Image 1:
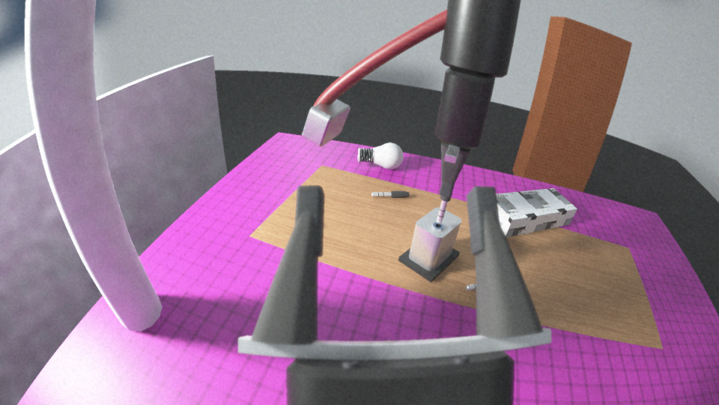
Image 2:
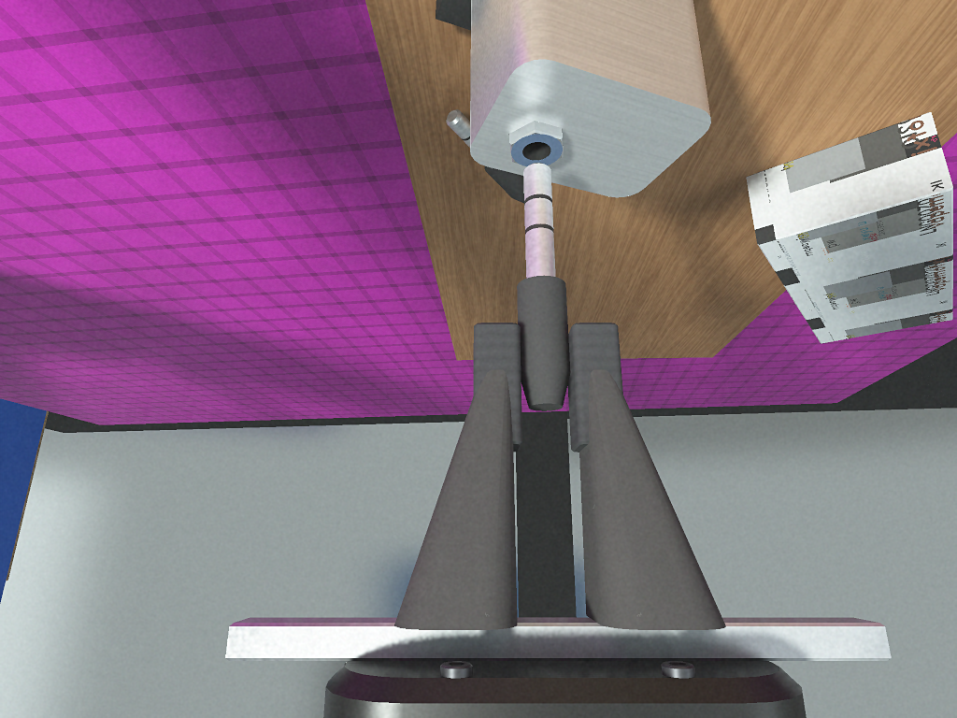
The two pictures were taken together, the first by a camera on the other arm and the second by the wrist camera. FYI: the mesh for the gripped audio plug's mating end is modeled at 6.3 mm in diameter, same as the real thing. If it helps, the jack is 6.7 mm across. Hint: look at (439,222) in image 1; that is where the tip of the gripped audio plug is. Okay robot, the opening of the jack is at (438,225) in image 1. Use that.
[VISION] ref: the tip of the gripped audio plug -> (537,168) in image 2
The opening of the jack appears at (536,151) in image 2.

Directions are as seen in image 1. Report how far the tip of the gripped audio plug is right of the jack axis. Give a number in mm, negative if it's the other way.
0.0
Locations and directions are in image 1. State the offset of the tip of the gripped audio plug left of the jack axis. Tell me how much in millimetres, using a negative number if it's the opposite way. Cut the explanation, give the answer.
0.0
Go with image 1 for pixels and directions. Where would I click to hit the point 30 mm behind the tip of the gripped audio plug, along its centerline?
(445,198)
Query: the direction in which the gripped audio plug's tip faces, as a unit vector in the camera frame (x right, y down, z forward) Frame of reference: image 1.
[-0.07, 0.82, 0.57]
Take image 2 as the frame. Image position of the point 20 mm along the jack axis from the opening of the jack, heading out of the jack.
(539,226)
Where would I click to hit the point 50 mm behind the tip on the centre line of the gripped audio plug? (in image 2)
(544,375)
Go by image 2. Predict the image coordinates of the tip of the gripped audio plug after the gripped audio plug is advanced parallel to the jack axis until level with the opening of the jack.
(536,151)
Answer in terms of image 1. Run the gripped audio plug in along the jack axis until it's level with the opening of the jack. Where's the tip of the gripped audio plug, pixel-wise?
(438,225)
